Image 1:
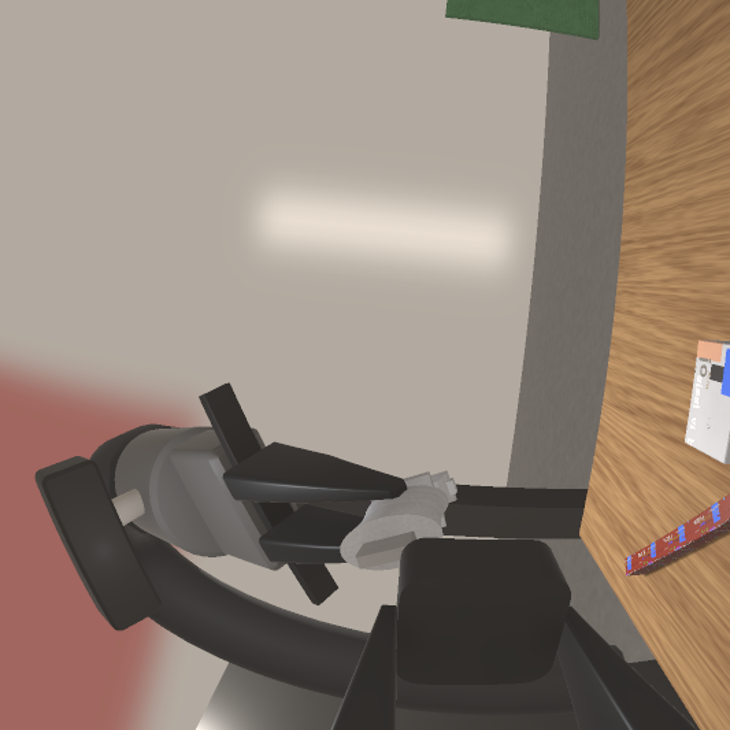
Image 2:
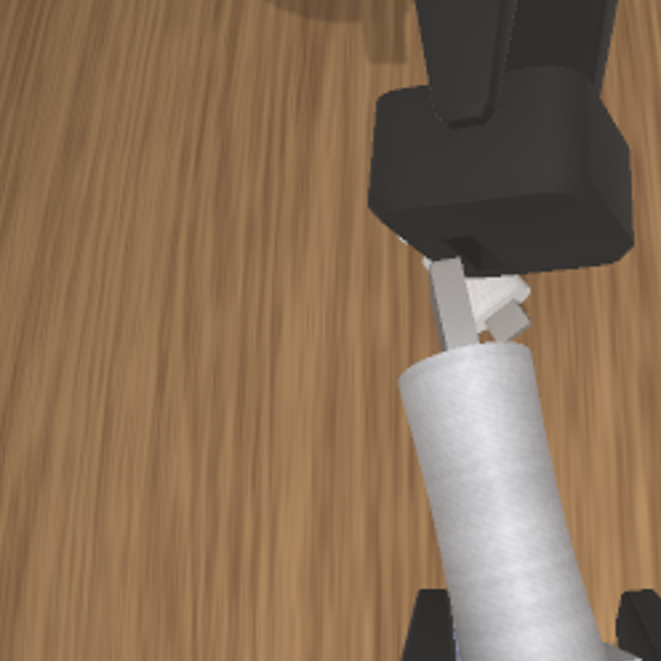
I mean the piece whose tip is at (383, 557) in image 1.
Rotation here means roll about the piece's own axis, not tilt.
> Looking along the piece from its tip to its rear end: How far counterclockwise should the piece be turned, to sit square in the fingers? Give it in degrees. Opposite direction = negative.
4.1
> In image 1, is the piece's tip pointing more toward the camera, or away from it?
Toward
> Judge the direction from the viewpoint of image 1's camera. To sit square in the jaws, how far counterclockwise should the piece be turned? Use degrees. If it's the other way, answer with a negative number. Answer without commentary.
4.1
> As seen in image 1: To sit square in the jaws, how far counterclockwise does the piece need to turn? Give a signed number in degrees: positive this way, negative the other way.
4.1
